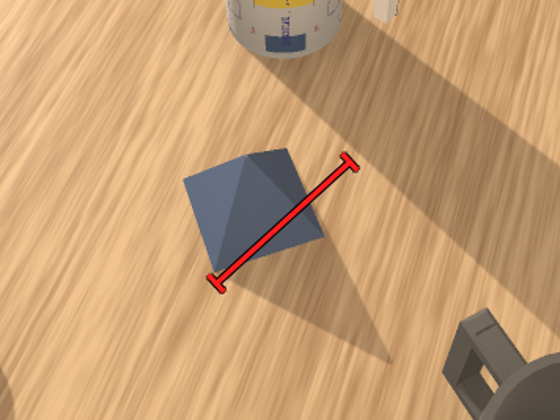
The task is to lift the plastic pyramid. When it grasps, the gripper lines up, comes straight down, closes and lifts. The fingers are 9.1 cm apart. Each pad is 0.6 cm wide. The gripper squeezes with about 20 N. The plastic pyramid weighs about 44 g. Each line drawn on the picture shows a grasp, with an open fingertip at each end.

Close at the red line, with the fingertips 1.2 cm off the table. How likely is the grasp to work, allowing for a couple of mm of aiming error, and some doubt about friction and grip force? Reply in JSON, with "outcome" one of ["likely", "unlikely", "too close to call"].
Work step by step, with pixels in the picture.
Open fingertips: (216, 283) and (349, 162)
Way in: clear.
The fingers overlap it by 1.0 cm from their tips.
They meet a corner or a slope.
That's too steep for friction to hold.
Answer: {"outcome": "unlikely"}
